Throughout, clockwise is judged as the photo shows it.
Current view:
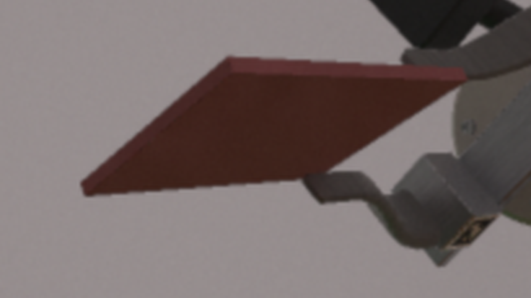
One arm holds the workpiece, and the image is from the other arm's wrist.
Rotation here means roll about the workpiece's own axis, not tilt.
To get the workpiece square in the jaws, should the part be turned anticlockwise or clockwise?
anticlockwise
